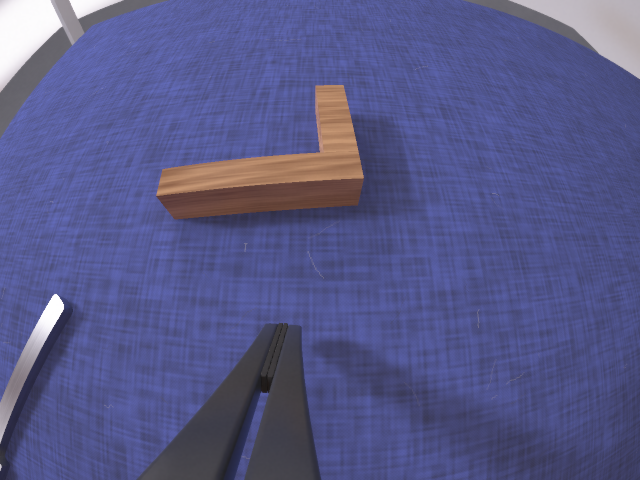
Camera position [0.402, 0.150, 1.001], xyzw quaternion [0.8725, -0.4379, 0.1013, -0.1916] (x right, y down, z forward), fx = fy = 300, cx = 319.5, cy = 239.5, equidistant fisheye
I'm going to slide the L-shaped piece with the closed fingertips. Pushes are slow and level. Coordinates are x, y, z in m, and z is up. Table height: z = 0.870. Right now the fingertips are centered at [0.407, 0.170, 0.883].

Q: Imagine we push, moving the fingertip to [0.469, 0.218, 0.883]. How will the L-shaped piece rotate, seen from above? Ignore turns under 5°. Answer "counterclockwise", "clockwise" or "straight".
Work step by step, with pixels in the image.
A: The push goes from [283, 330] to [288, 167].
In the image, it goes mostly up.
The center of mass is at [287, 163].
The push's line passes through the center of mass.
Pushing up, through the center of mass, slides it with almost no turn.
Answer: straight
